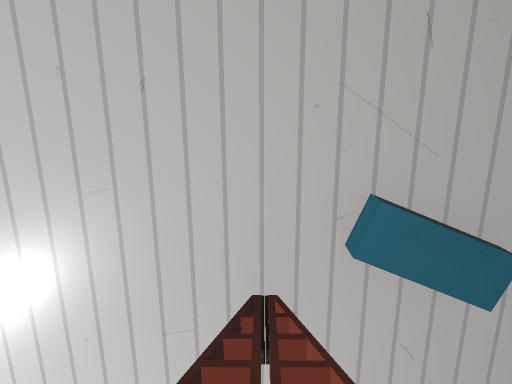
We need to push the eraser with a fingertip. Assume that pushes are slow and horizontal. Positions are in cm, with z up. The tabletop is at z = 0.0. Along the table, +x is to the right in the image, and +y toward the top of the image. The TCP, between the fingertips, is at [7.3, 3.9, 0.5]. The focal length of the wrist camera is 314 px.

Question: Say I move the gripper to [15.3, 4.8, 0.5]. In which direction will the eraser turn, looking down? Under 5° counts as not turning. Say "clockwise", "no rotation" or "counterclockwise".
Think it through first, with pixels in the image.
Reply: The push goes from [264, 300] to [491, 280].
In the image, it goes mostly right.
The center of mass is at [429, 252].
The push's line passes below the center of mass.
Pushing right, below the center of mass, turns it counterclockwise.
Answer: counterclockwise

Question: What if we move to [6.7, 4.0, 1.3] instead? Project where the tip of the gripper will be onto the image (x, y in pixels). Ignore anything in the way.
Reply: [245, 310]
